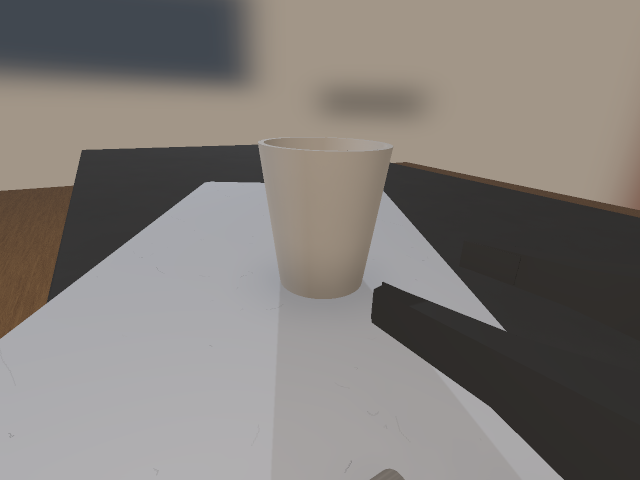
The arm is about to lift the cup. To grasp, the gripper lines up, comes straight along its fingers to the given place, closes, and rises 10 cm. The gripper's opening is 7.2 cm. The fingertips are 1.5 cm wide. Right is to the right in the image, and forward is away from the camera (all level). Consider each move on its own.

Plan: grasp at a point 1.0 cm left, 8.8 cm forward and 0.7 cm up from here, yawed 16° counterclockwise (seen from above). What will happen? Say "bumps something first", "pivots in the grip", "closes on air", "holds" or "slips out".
bumps something first

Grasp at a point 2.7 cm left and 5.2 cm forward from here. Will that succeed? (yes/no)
no

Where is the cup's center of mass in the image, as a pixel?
[323, 219]
